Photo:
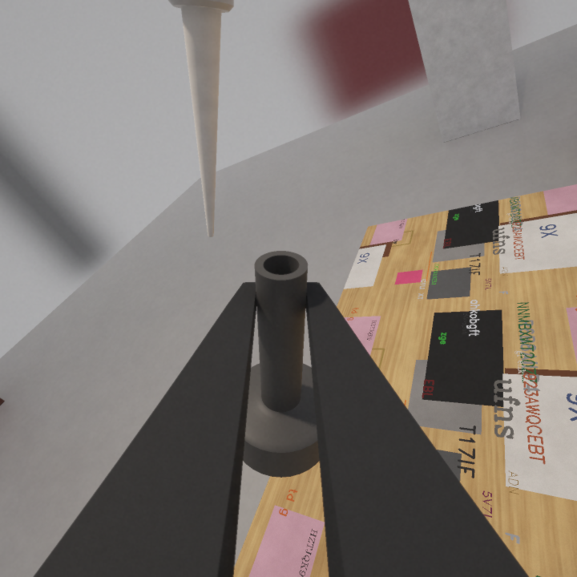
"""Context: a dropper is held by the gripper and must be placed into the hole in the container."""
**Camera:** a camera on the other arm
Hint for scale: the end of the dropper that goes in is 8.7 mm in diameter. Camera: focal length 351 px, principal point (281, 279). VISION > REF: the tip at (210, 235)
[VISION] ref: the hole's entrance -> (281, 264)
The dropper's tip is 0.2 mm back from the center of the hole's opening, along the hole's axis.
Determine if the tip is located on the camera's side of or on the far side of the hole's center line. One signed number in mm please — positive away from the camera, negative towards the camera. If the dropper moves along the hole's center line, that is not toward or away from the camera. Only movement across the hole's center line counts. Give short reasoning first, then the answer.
Tip at (210, 235), hole at (281, 264)
Gap along the axis ≈ 0.2 mm
Pushed straight in, it lands at (210, 236)
Its miss has a component of 32.2 px away from the camera
Scale that way ≈ 1.79 px/mm
Offset = 32.2 / 1.79 = 18.0 mm
Final answer: 18.0
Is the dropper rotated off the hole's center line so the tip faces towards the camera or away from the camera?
towards
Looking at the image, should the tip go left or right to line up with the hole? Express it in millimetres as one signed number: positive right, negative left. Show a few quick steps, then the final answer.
Tip at (210, 235), hole at (281, 264)
Gap along the axis ≈ 0.2 mm
Pushed straight in, it lands at (210, 236)
Its miss has a component of 67.9 px left
Scale that way ≈ 3.53 px/mm
Offset = 67.9 / 3.53 = 19.2 mm
Final answer: 19.2
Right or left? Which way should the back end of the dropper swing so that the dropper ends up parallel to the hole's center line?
left
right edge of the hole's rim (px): (298, 263)
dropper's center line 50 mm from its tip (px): (202, 34)
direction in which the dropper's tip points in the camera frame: [-0.07, 0.84, 0.54]
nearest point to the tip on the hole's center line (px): (281, 263)
